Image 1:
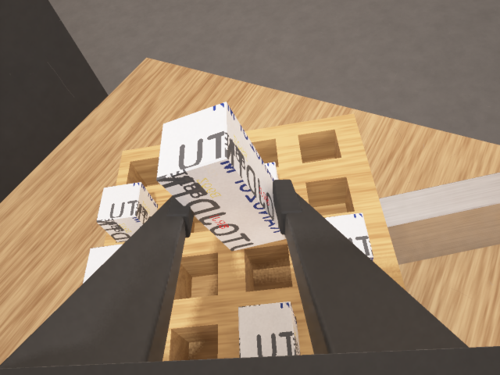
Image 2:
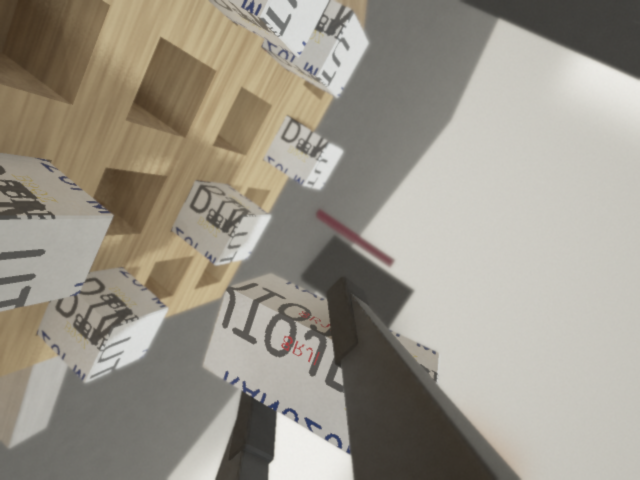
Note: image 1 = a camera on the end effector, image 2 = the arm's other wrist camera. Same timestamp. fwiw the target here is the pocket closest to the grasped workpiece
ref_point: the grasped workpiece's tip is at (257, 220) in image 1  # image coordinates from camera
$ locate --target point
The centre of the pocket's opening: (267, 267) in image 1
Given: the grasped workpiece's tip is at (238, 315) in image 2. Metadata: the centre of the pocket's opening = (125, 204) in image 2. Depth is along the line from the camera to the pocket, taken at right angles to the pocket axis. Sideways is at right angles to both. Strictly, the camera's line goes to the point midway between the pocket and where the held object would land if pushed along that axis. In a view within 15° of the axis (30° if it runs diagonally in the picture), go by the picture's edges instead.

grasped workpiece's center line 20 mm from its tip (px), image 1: (233, 191)
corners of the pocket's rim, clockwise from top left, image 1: (244, 249), (287, 244), (292, 286), (245, 292)
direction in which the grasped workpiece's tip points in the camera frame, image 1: [0.38, 0.52, 0.76]
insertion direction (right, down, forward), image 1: [0.18, 0.57, 0.80]
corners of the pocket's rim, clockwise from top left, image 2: (105, 167), (167, 175), (140, 233), (76, 237)
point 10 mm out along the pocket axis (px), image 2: (149, 224)
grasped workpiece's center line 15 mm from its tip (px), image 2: (291, 343)
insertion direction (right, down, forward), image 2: [-0.79, -0.56, 0.25]
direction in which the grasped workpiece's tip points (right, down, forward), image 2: [-0.88, -0.37, 0.29]
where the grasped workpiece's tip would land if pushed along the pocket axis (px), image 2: (114, 213)
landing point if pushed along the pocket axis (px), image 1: (274, 271)

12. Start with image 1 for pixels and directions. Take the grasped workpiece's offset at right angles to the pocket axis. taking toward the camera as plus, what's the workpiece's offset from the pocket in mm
+2.8 mm

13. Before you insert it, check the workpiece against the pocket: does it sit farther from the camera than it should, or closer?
Closer

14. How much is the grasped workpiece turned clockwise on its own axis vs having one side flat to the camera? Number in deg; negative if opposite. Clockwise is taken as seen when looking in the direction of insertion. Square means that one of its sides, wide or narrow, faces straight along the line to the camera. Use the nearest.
29.8

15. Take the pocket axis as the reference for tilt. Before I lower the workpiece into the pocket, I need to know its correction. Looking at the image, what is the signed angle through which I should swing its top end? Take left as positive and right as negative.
-11.8°

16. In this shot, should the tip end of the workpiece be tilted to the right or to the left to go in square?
It should be tilted to the left.
